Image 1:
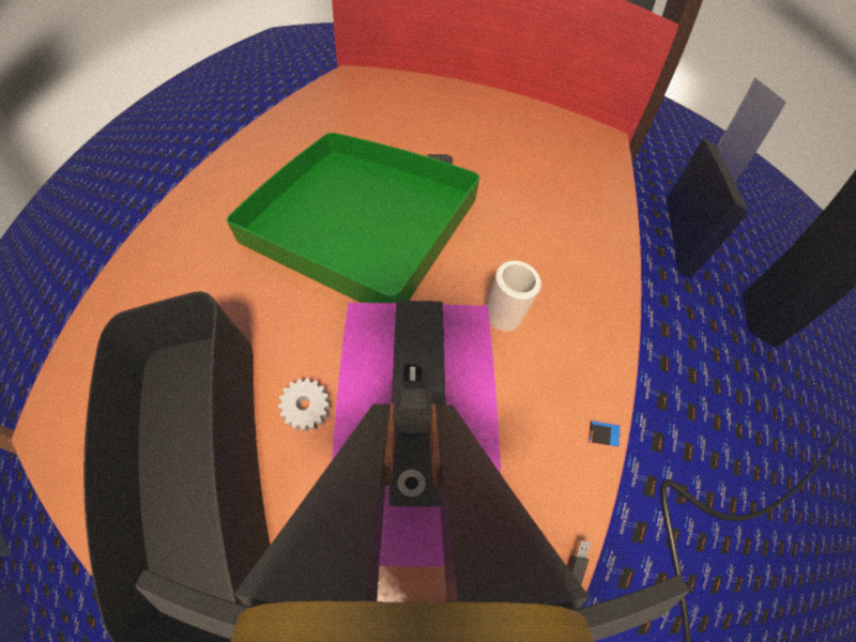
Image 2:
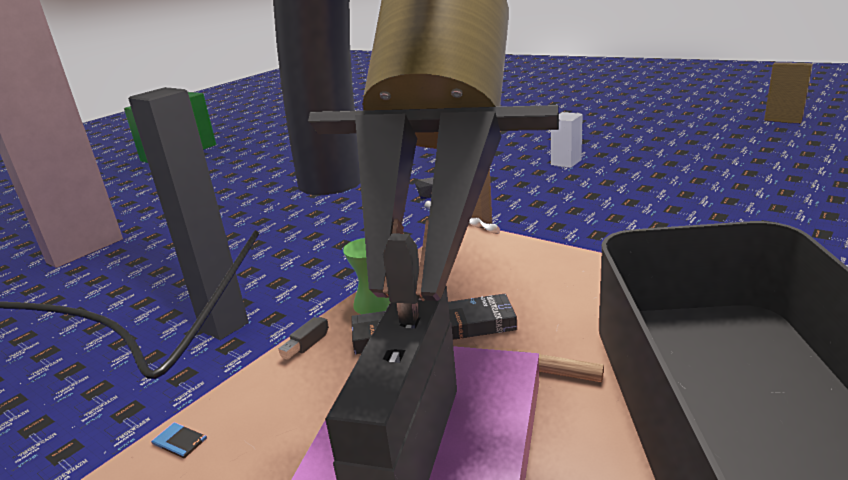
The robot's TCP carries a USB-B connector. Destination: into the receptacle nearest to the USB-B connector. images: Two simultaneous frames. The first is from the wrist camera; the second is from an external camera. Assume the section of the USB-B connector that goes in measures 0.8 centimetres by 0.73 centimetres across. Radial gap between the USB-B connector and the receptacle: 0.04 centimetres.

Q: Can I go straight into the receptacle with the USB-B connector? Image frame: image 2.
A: Yes. It's lined up and straight, so guide it straight in.
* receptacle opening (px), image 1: (412, 426)
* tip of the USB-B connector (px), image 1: (412, 425)
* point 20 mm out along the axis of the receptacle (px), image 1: (412, 415)
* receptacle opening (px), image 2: (409, 322)
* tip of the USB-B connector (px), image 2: (408, 320)
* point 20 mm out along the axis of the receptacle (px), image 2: (405, 283)
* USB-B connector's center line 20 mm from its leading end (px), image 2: (404, 281)
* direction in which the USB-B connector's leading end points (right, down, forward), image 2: [0.10, 0.89, 0.44]
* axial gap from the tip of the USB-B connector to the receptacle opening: 1.2 mm
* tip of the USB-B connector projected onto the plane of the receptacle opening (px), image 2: (409, 322)
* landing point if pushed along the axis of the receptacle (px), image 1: (412, 426)
